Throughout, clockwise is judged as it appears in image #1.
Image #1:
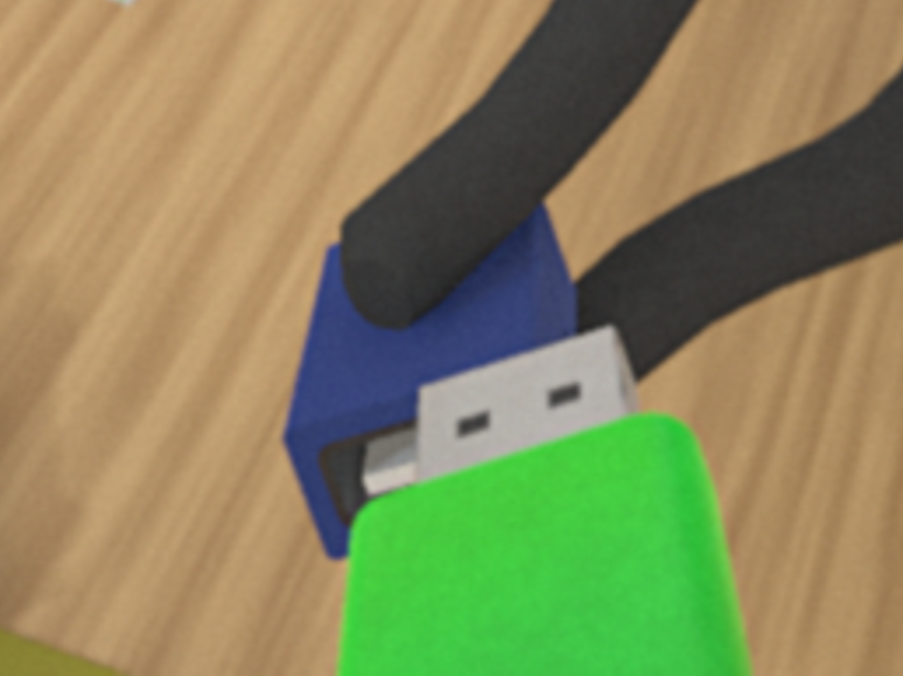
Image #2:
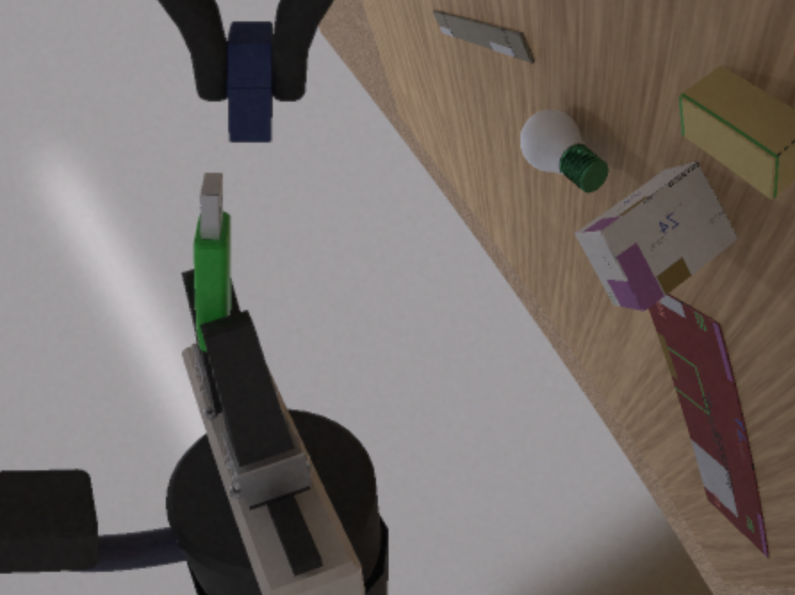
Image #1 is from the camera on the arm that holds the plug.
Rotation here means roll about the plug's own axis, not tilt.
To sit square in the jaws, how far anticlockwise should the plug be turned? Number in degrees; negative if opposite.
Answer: -18

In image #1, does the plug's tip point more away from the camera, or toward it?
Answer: away

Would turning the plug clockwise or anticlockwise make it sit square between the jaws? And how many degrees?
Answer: 18 degrees clockwise
